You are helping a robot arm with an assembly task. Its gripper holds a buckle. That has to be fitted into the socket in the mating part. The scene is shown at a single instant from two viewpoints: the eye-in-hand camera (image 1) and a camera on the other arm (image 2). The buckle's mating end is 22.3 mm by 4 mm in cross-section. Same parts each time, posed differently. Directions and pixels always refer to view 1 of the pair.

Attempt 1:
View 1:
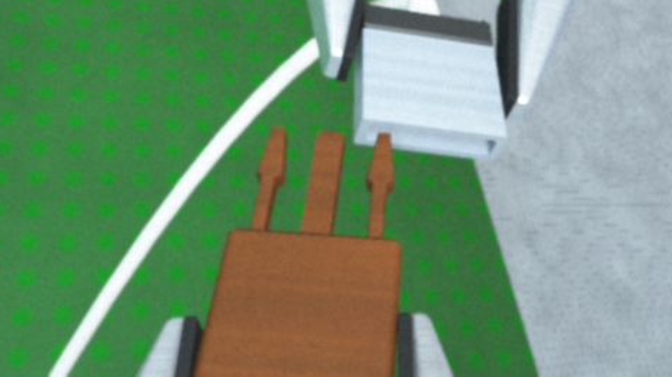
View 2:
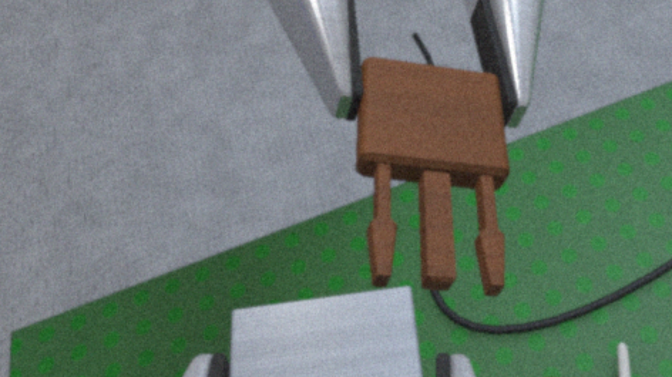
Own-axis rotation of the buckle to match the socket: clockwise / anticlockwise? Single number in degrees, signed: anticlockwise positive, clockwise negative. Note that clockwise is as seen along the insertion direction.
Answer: -15

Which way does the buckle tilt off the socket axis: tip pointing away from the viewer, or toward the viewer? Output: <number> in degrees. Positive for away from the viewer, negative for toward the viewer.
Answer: 2

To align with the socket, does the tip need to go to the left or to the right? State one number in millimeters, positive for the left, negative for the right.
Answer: -16.9

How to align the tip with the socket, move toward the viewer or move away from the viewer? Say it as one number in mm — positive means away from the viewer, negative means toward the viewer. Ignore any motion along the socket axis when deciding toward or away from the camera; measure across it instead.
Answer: 3.7

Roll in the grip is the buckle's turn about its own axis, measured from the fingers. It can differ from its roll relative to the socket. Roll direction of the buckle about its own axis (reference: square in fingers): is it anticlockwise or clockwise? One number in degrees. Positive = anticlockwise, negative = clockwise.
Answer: 0

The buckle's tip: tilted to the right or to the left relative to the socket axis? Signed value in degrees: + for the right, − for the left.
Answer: 5

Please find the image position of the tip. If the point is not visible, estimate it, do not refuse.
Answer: (331, 136)

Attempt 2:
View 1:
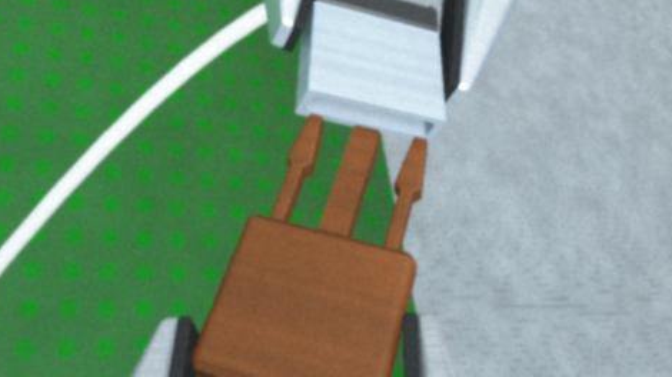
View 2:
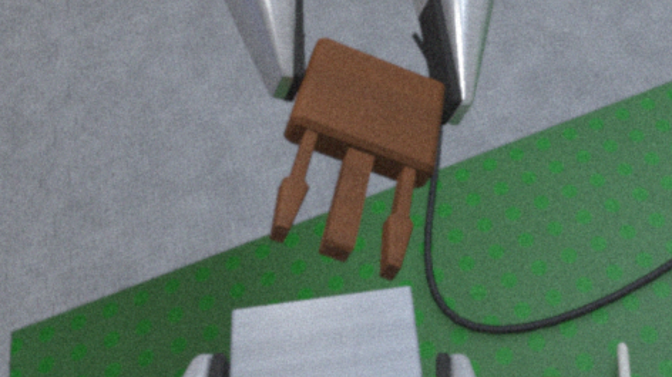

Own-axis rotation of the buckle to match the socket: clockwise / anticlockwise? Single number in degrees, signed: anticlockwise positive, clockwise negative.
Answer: -24

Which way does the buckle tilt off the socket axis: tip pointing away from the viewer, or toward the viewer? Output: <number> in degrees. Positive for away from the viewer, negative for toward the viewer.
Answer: -2

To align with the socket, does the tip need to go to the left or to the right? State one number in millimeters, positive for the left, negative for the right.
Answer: -0.5

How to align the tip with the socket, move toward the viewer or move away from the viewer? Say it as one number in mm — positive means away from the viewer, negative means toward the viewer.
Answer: 4.9

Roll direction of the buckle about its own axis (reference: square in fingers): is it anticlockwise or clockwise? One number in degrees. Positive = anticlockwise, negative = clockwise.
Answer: 0

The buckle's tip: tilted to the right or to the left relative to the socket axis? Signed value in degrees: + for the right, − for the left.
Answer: 16

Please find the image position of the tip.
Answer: (368, 132)

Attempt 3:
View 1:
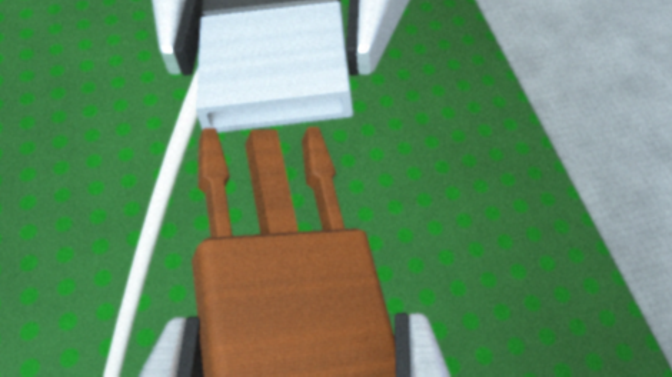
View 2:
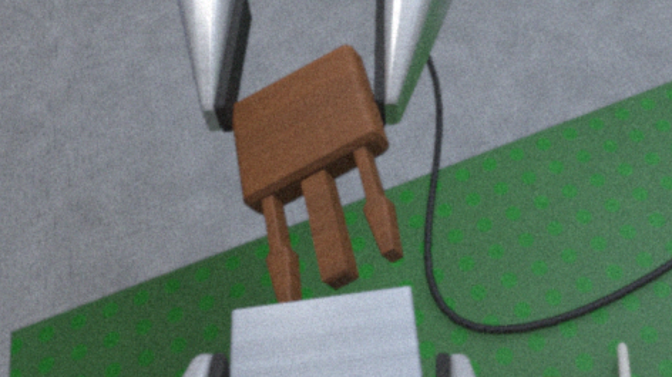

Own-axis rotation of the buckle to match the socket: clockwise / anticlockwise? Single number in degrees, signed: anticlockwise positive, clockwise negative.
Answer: 24

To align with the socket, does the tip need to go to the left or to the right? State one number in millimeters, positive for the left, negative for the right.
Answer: -2.7

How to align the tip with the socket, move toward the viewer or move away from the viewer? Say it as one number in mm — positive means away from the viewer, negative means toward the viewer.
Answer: -0.5

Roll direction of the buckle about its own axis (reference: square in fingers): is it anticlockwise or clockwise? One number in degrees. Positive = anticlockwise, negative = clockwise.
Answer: -23

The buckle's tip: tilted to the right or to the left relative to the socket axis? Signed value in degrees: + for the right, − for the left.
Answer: -9

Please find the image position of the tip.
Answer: (260, 134)

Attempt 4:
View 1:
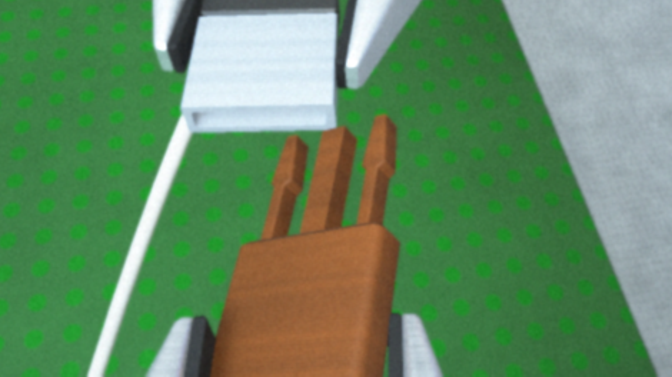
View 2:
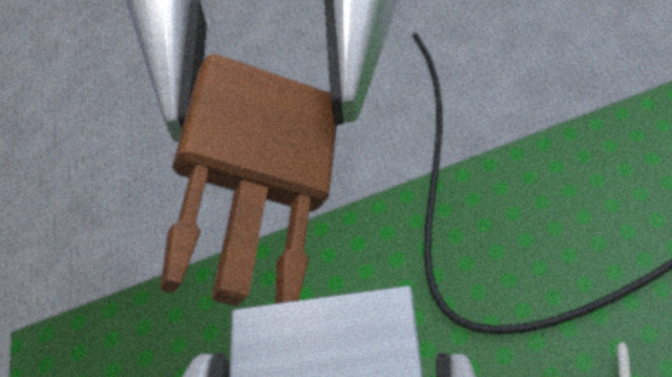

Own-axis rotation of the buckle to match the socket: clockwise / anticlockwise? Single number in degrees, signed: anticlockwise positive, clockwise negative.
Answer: -29

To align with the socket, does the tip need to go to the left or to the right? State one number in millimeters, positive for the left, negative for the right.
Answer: 13.9

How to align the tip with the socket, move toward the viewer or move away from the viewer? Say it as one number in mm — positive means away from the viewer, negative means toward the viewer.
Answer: 2.2

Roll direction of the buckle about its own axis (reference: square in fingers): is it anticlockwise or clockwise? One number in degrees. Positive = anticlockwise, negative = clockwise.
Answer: 29

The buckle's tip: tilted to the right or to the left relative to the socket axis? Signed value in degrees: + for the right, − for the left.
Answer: 8

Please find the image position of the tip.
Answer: (340, 132)

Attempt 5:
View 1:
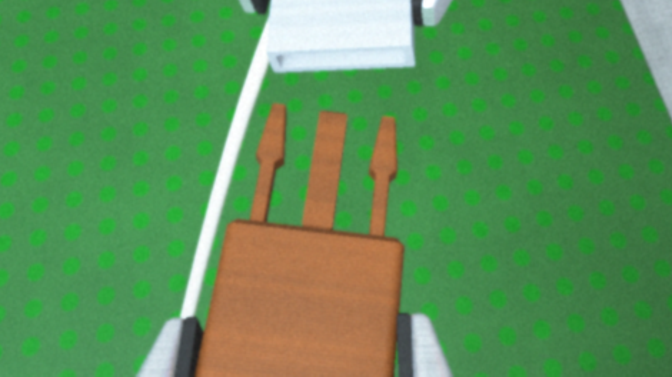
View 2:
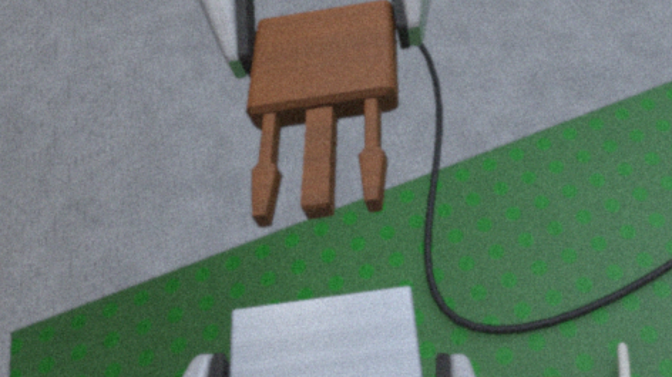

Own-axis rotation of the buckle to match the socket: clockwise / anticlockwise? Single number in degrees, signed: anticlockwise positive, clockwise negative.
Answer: 10

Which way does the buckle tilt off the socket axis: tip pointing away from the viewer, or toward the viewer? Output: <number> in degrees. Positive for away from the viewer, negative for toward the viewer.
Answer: 0

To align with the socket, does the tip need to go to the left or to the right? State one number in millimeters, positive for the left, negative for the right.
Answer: -0.7

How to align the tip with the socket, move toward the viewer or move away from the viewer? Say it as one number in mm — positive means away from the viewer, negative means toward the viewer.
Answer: 4.8

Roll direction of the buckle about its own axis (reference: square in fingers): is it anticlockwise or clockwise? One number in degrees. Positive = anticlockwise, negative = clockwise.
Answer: -5

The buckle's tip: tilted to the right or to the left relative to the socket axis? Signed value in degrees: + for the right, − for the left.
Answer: 5

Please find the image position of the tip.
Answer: (333, 115)

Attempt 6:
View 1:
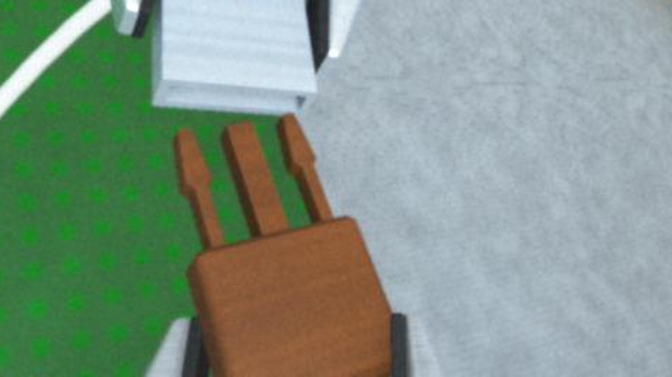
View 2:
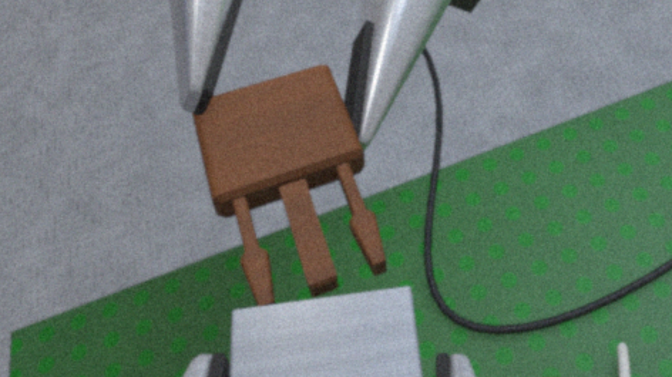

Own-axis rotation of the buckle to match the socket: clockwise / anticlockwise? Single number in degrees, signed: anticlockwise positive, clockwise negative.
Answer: 0

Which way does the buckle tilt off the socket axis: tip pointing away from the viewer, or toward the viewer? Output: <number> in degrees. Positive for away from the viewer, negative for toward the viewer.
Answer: -4

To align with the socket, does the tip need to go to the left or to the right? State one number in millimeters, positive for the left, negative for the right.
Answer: -0.6

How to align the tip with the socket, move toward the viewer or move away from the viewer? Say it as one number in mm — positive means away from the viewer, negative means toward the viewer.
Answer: -1.8

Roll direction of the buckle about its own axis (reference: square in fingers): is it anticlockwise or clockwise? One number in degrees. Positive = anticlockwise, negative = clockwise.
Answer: -27

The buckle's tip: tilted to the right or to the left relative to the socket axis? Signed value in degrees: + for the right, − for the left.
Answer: -13

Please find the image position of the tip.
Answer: (234, 127)
